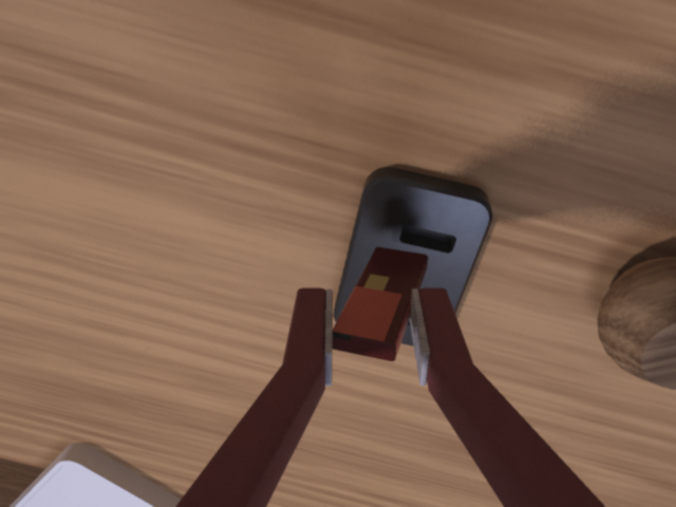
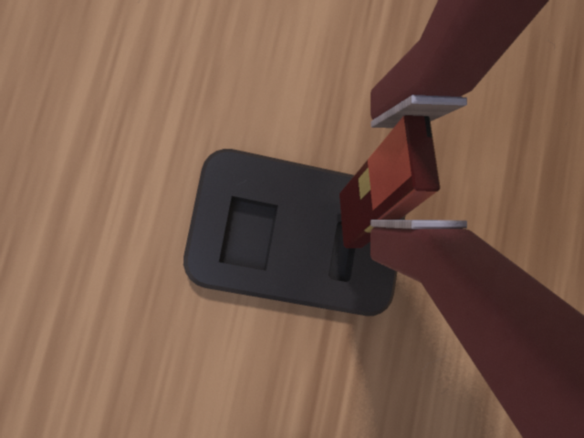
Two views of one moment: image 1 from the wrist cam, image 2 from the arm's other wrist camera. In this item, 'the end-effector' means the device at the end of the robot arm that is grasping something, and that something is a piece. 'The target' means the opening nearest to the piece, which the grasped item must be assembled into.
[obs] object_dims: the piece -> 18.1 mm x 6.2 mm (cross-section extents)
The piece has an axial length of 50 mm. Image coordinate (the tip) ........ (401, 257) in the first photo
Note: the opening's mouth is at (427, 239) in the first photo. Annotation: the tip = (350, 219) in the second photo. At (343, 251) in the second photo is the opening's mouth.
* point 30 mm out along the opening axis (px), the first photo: (429, 289)
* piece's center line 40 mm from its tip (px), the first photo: (371, 326)
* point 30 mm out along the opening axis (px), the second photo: (373, 246)
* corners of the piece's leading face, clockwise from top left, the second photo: (340, 193), (356, 193), (361, 247), (344, 247)
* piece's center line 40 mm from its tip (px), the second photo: (404, 168)
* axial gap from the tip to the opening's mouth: 11.8 mm
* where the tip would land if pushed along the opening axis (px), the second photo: (340, 223)
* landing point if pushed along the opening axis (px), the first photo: (401, 239)
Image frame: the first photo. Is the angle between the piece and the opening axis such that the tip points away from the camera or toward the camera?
away
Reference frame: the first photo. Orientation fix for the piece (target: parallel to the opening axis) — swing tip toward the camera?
yes
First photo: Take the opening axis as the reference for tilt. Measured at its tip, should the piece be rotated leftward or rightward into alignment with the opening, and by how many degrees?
Leftward, 11°
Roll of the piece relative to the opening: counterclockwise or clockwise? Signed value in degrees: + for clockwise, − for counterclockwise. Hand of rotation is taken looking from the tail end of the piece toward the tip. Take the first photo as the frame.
-11
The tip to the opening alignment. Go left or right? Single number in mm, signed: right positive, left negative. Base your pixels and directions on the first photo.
9.0
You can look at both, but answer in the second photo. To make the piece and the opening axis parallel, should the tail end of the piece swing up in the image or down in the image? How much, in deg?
down, 10 deg
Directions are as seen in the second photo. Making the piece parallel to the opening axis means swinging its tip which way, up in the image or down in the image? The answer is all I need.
up
